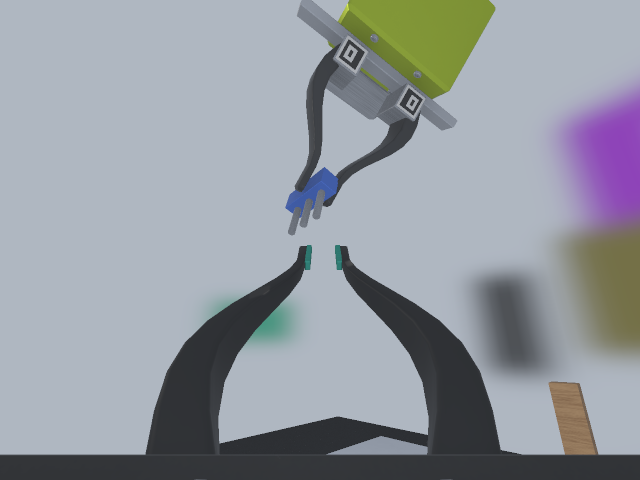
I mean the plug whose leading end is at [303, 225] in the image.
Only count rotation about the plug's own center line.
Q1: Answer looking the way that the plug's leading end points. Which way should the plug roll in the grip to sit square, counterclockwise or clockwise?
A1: clockwise
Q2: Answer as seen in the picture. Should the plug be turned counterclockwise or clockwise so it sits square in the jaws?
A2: counterclockwise
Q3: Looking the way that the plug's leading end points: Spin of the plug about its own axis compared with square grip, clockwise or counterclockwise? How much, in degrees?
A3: counterclockwise, 12°
